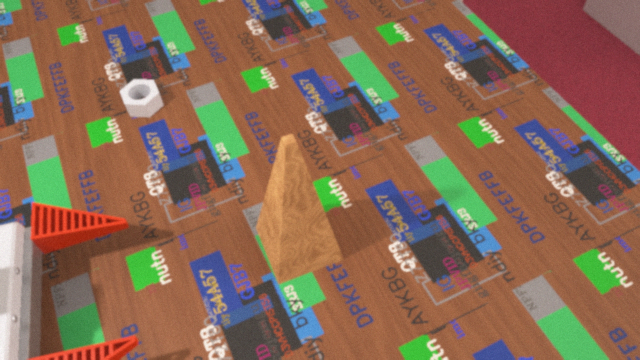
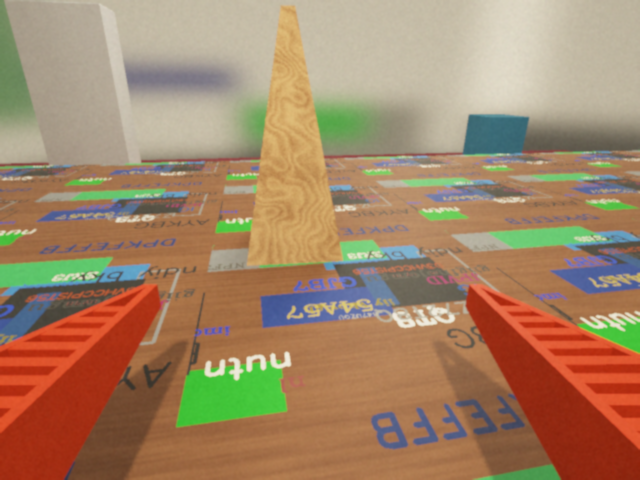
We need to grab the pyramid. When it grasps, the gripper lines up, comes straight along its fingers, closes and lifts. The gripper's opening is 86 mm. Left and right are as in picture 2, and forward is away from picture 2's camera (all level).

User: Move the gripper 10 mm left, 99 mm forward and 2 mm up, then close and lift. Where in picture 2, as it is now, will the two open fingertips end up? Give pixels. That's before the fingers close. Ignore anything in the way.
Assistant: (215, 194) and (379, 194)

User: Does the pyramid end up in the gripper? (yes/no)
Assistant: no

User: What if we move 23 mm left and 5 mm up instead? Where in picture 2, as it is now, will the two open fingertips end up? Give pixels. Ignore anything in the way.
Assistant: (73, 280) and (387, 280)

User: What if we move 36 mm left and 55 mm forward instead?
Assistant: (125, 225) and (332, 226)

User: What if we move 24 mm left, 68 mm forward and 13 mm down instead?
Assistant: (171, 242) and (358, 242)
